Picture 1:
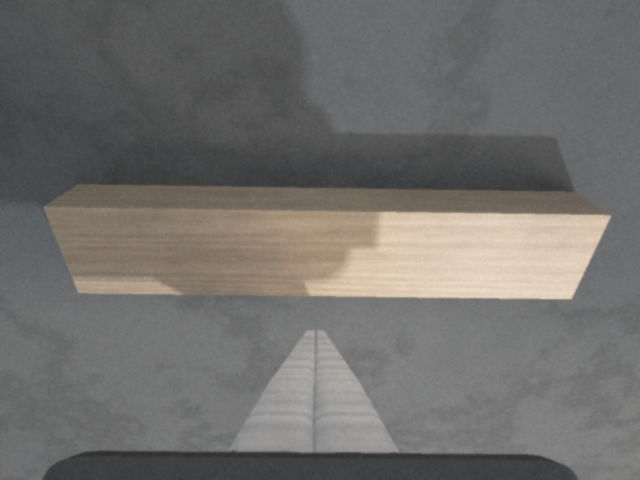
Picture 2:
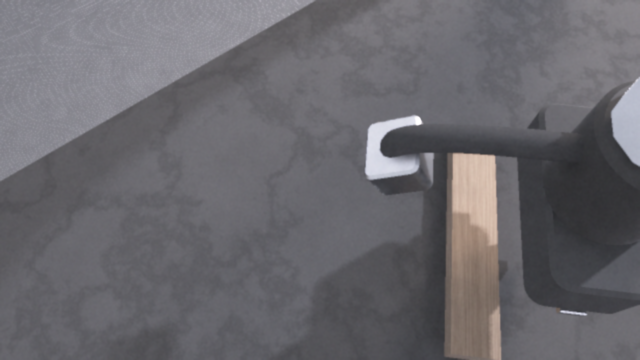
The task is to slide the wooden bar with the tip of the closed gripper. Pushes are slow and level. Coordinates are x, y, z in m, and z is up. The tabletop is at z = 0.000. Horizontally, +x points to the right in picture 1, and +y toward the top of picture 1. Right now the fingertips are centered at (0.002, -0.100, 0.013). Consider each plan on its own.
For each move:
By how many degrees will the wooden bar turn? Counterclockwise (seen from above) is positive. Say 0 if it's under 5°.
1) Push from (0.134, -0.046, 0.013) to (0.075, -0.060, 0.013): 0
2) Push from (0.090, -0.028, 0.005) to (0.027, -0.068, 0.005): -20
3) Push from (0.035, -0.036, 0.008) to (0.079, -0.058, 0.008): -9
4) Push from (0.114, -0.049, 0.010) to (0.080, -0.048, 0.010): 0
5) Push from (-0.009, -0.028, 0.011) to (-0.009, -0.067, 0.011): 17
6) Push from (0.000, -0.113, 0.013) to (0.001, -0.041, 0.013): -19
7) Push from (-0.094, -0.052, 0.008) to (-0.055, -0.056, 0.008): 0
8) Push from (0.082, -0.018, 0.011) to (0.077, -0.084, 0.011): -22
